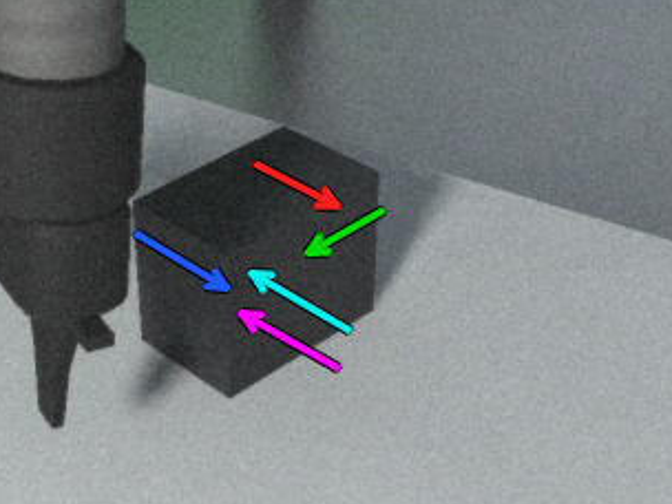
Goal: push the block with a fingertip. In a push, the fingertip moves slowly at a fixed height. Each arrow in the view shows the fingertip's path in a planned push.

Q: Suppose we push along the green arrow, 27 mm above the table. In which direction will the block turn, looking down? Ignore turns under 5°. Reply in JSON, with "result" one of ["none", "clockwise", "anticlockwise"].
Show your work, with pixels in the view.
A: The push goes from (381, 211) to (308, 252).
In the view, it goes mostly left.
The center of mass is at (257, 257). Projected to the push's height, it's at (257, 280).
The push's line passes through the center of mass.
Pushing left, through the center of mass, slides it with almost no turn.
Answer: {"result": "none"}
